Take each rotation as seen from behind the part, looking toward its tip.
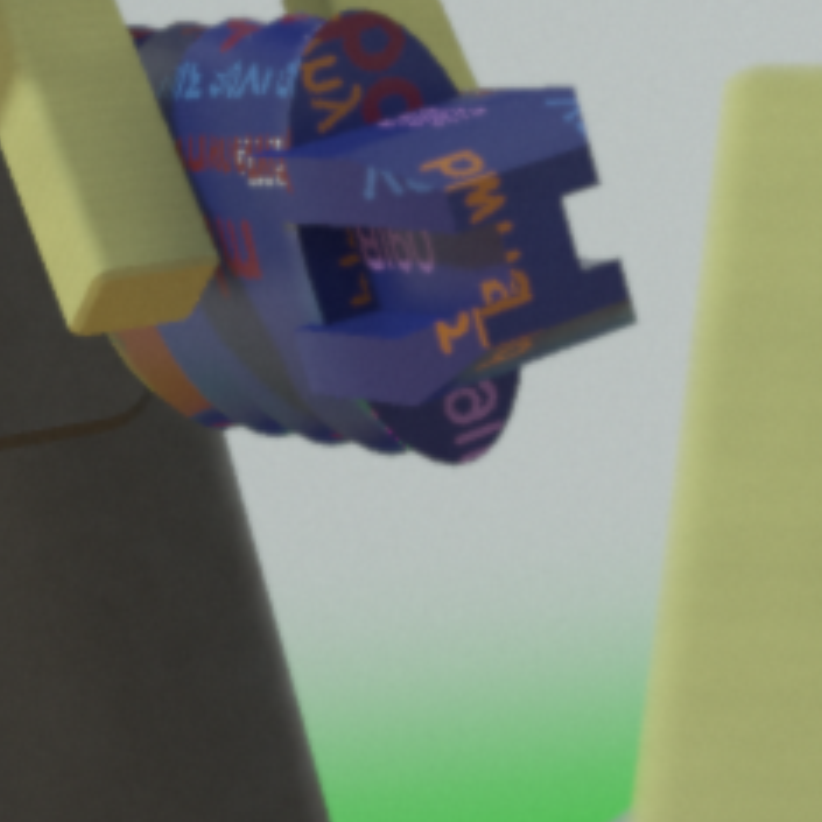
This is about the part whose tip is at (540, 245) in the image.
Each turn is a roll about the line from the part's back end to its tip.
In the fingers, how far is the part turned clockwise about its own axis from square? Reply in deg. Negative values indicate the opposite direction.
10
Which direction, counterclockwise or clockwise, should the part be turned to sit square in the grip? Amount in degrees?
10° counterclockwise
